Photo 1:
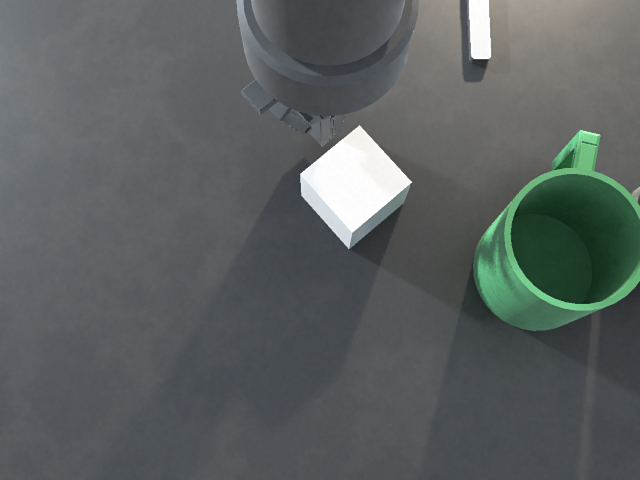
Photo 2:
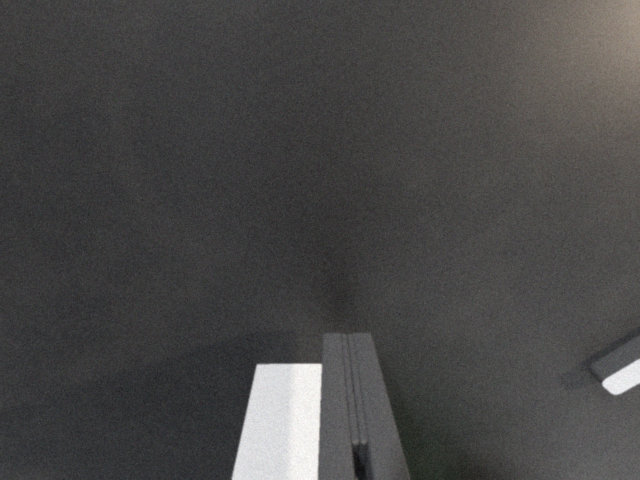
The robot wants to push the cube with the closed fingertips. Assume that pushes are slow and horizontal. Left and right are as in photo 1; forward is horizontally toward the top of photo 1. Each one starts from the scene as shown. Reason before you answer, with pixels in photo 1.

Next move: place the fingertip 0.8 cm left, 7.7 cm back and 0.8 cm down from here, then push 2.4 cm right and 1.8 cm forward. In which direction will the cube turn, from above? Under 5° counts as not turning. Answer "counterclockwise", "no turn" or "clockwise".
Center of mass: [354, 189]
Path: [310, 248] to [348, 221]
Looking along the push, its line passes 1.1 cm right of the center of mass.
Pushing on the right turns it counterclockwise.
Answer: counterclockwise

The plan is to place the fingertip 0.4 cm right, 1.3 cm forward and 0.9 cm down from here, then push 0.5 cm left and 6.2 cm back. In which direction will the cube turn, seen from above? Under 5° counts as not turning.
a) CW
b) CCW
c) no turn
Center of mass: [354, 189]
Path: [329, 115] to [322, 206]
Looking along the push, its line passes 1.9 cm right of the center of mass.
Pushing on the right turns it counterclockwise.
Answer: b
